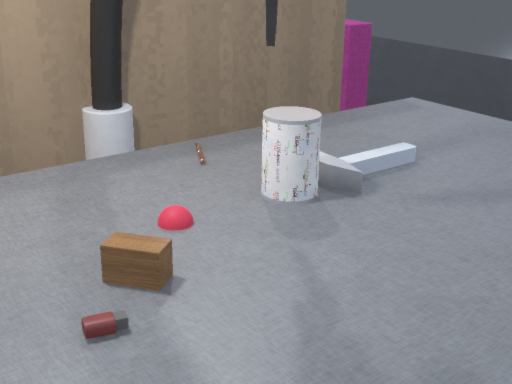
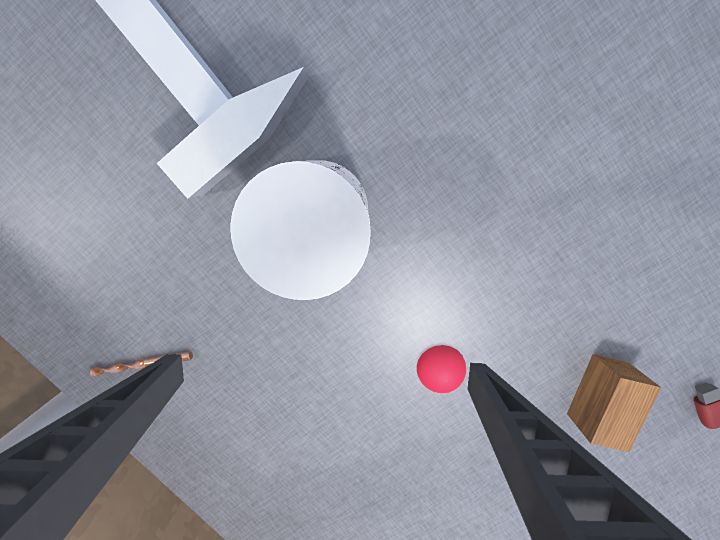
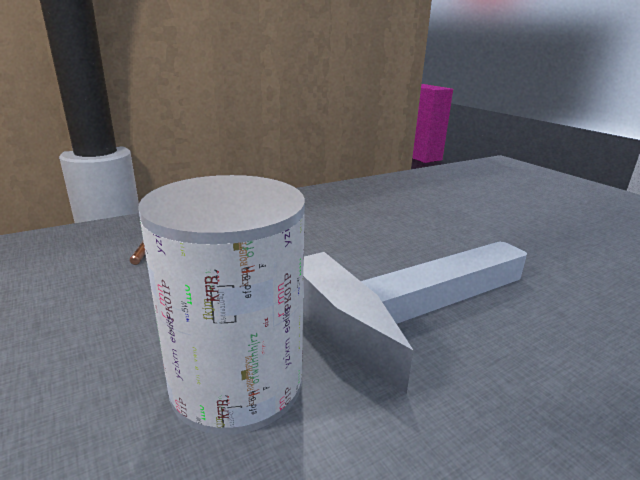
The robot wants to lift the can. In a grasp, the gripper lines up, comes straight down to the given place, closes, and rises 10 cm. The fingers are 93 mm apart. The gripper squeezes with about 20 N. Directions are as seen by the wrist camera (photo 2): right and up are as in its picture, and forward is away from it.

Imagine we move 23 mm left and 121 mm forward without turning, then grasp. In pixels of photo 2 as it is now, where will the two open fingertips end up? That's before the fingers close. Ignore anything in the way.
[229, 321] and [380, 325]

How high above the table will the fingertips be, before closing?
88 mm

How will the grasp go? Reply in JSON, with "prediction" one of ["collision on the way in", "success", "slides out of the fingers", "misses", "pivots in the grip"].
{"prediction": "misses"}

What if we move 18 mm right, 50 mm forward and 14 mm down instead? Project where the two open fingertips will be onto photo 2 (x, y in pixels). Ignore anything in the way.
[271, 372] and [479, 378]

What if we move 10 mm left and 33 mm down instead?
[151, 470] and [437, 478]

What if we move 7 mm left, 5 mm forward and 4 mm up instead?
[167, 351] and [443, 359]

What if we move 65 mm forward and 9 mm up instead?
[240, 318] and [433, 323]

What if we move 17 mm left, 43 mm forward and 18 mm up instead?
[187, 301] and [403, 308]

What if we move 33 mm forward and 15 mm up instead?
[217, 312] and [447, 318]
